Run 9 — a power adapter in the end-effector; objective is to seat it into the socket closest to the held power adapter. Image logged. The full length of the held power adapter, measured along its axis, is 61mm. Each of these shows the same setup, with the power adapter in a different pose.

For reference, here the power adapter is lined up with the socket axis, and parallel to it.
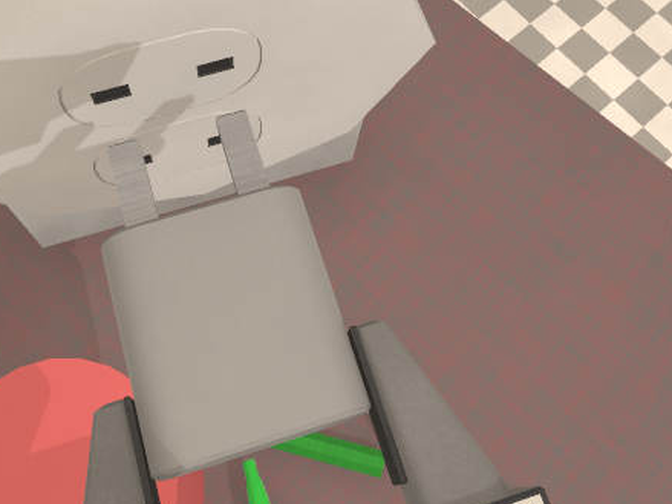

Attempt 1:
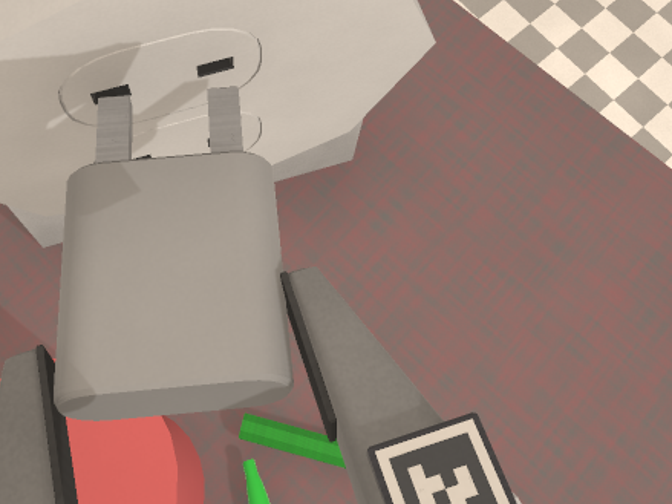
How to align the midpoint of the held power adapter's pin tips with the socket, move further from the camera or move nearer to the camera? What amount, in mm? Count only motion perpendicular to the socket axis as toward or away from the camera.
0.1 mm nearer

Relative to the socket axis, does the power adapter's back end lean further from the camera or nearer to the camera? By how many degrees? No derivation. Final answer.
10° nearer
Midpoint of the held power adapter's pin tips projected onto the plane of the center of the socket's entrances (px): (165, 80)

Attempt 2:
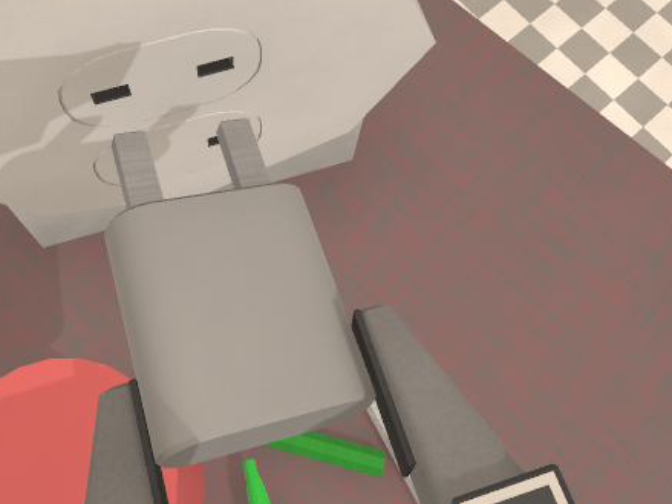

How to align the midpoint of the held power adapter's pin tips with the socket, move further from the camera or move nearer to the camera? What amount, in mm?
2.1 mm nearer

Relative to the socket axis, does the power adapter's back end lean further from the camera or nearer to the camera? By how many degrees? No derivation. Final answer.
7° nearer
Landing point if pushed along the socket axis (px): (168, 84)

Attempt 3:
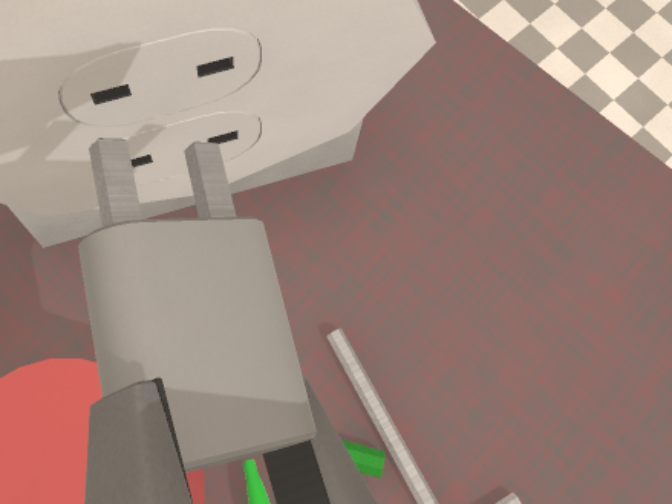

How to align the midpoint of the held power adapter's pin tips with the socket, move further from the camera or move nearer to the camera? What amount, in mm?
3.2 mm nearer

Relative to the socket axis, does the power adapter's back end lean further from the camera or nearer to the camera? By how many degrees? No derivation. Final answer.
1° further
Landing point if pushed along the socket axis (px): (142, 93)

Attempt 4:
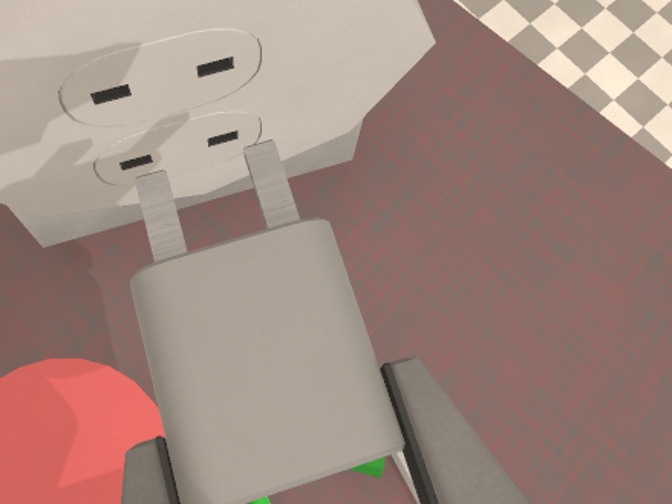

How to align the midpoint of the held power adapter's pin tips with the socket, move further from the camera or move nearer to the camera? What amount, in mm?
0.8 mm nearer

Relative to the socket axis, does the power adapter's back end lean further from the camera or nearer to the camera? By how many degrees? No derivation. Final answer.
0°
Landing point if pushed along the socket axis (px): (181, 77)

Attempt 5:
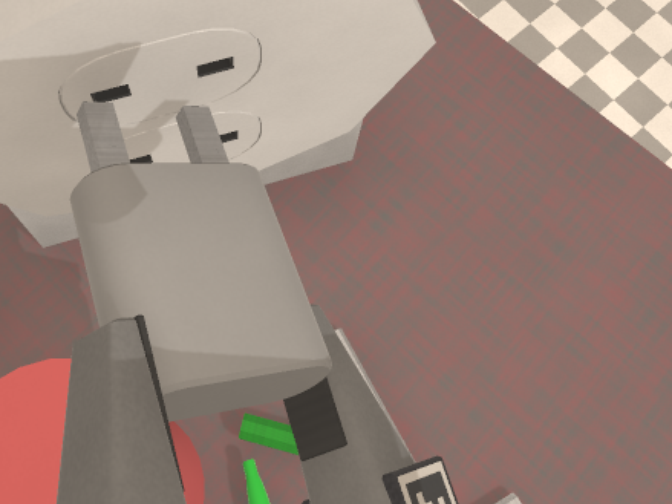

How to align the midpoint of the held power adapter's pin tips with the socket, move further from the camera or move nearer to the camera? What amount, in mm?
2.4 mm nearer

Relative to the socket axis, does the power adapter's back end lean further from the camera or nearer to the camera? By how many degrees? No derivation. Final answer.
9° nearer
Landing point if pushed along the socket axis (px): (140, 92)

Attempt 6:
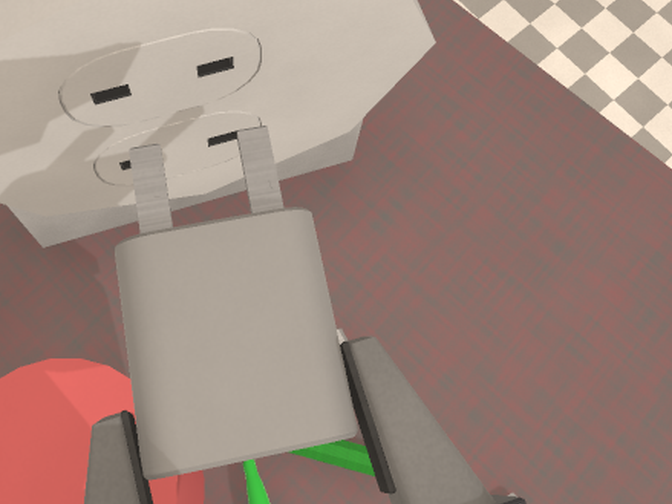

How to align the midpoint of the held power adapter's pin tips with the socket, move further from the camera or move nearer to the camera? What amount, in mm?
4.2 mm nearer

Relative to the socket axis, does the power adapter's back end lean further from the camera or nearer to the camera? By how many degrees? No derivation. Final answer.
4° further
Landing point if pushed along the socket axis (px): (183, 84)
